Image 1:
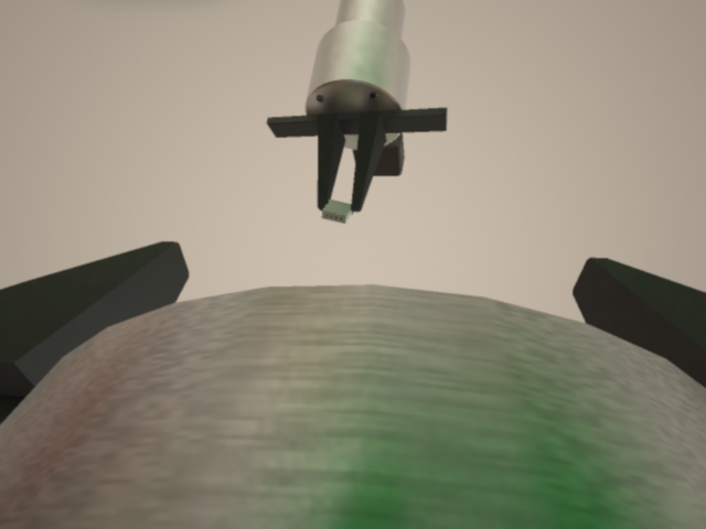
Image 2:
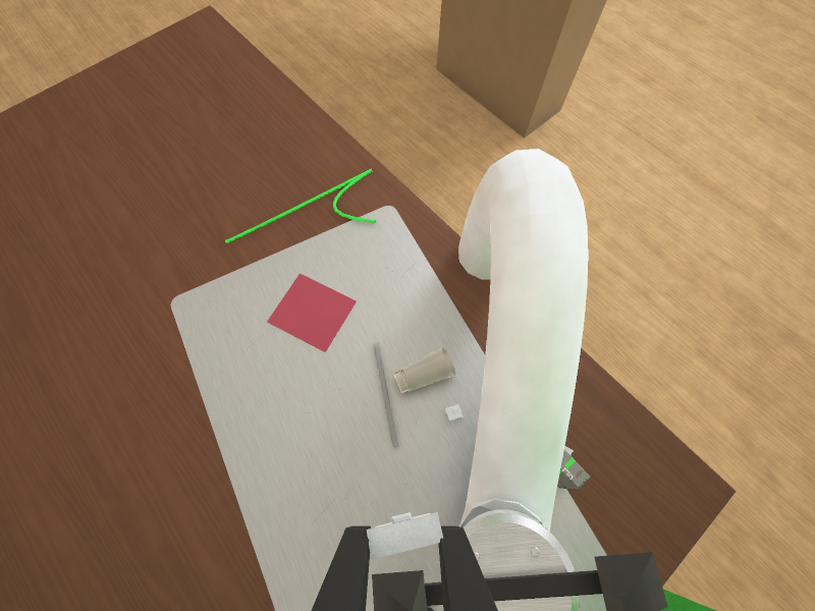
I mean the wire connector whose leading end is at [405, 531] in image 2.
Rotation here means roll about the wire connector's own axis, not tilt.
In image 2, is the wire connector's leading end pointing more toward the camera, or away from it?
Away
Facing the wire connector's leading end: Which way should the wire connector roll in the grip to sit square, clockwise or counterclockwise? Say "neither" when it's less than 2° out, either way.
Counterclockwise
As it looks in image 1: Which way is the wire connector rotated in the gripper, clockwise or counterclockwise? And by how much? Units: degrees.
Clockwise, 13°
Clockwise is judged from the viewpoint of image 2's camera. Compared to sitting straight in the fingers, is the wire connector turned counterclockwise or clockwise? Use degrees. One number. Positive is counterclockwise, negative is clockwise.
+13
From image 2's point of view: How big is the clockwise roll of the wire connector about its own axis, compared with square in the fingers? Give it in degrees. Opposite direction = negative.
-13
